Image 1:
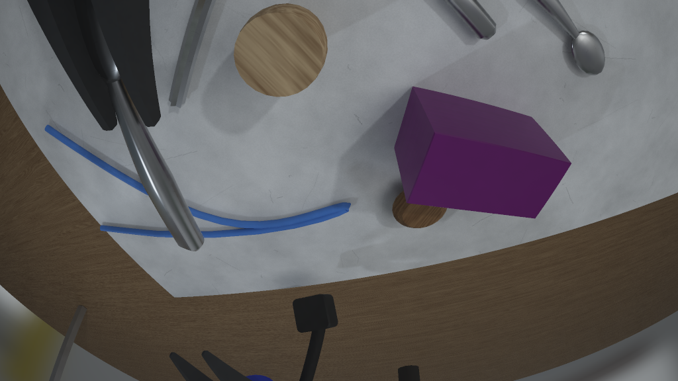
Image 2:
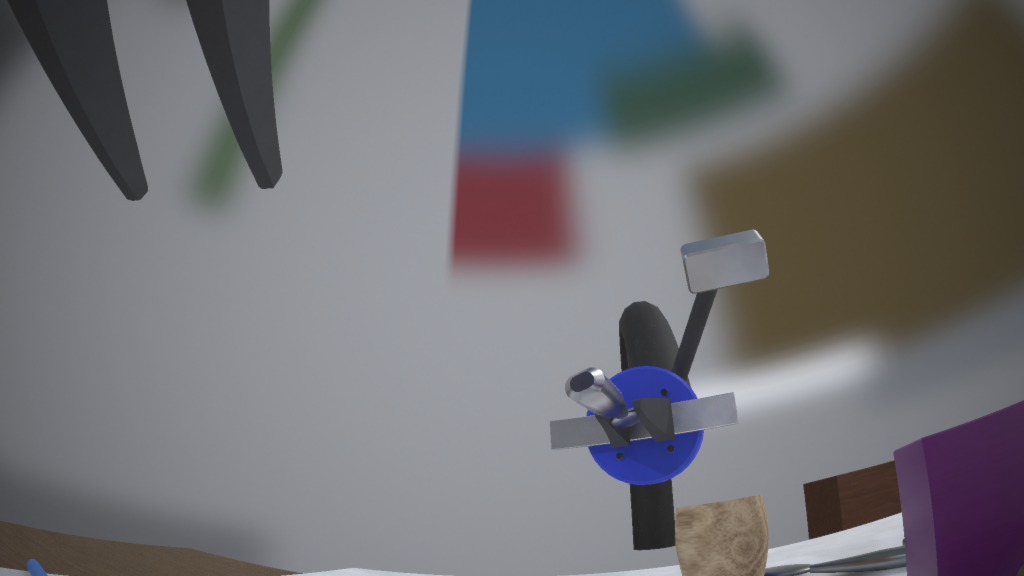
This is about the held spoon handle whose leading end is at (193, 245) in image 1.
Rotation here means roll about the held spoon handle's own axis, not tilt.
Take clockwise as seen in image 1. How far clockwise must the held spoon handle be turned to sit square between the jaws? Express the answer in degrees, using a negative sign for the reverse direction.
-17
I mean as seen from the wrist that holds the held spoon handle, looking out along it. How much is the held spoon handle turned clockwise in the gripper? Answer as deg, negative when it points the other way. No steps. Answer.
+17
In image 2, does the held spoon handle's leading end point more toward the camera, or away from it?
Toward
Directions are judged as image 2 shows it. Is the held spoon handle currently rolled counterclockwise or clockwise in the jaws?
Counterclockwise
